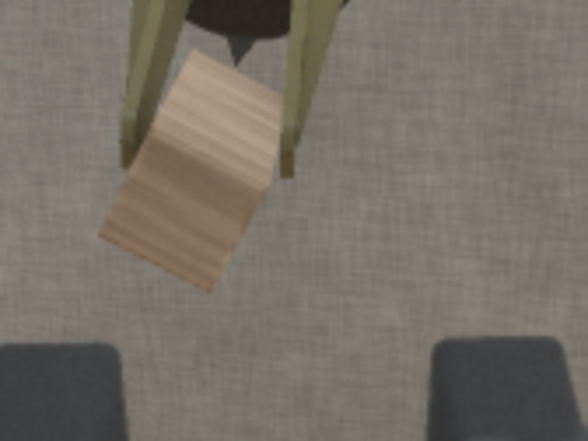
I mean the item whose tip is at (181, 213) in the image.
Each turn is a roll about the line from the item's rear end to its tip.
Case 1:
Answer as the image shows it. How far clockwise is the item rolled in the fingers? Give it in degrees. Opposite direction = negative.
+25
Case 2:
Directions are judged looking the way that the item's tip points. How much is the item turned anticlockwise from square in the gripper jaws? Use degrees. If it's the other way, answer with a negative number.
+25
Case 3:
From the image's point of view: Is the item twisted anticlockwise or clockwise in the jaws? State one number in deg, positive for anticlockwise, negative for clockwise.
-25
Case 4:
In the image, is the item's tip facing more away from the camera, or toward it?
Toward
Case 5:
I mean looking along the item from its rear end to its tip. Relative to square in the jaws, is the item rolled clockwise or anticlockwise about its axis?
Anticlockwise
